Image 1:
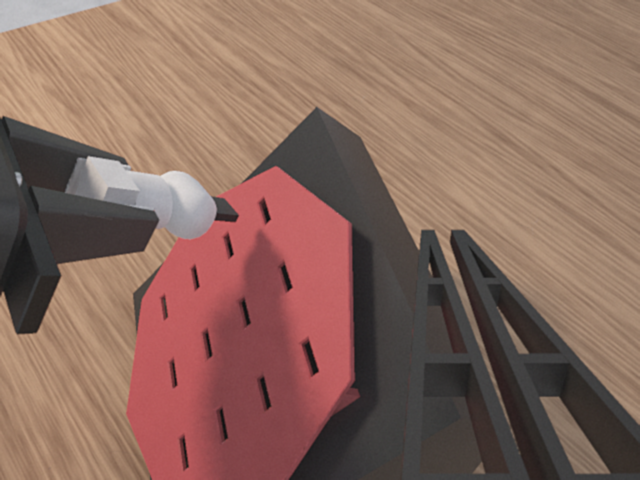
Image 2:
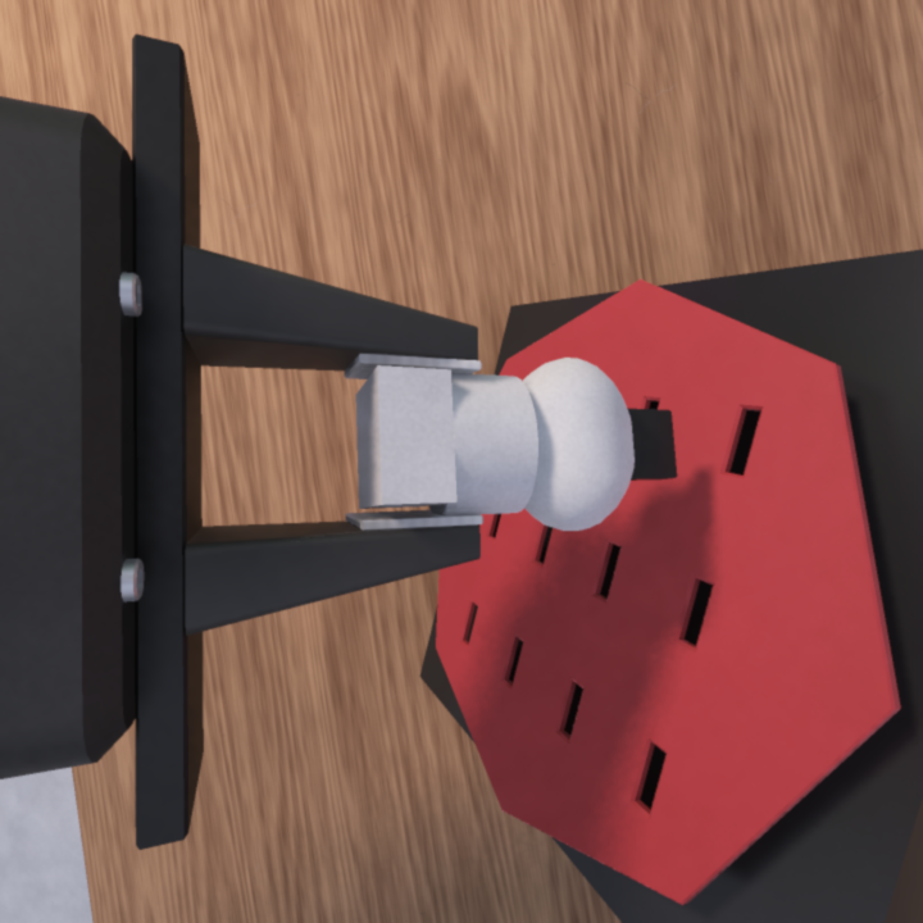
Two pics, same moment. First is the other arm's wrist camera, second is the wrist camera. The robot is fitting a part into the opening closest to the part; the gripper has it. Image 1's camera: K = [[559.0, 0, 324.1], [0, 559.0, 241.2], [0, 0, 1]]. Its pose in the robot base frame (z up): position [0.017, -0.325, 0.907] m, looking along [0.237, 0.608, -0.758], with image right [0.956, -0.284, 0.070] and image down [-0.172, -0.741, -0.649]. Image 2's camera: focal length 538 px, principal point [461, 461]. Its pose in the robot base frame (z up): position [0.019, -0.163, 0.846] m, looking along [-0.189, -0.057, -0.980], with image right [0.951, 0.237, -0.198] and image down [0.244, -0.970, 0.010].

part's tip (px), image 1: [230, 210]
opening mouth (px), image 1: [263, 210]
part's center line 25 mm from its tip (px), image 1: [180, 204]
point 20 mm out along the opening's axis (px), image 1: [229, 195]
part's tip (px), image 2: [668, 445]
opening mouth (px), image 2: [741, 440]
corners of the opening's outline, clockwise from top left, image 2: [740, 407], [759, 409], [741, 475], [723, 471]
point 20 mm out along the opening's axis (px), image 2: [682, 421]
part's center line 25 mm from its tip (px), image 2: [561, 444]
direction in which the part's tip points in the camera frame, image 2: [0.93, -0.01, 0.36]
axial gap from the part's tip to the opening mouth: 18 mm
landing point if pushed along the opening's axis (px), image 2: [719, 460]
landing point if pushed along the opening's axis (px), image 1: [260, 223]
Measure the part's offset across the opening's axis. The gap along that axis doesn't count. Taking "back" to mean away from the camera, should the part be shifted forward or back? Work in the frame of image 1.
back
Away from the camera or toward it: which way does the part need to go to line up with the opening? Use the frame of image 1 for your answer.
away
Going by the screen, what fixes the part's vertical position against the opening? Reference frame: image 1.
Bring it higher
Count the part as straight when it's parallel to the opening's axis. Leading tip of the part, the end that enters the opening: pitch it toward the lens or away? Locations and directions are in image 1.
Toward the lens
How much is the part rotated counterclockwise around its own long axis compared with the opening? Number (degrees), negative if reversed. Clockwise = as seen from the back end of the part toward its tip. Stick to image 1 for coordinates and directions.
+16
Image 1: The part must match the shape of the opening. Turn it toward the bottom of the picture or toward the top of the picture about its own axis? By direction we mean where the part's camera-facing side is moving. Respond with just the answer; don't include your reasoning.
down
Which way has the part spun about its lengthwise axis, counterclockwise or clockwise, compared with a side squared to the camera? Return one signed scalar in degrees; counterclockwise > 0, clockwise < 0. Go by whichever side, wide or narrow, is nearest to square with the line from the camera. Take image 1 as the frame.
-29
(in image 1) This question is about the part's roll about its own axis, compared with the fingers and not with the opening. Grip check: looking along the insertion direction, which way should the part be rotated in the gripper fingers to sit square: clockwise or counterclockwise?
Clockwise
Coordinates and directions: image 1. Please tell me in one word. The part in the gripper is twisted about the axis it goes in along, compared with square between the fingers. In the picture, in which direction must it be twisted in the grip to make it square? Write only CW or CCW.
CW
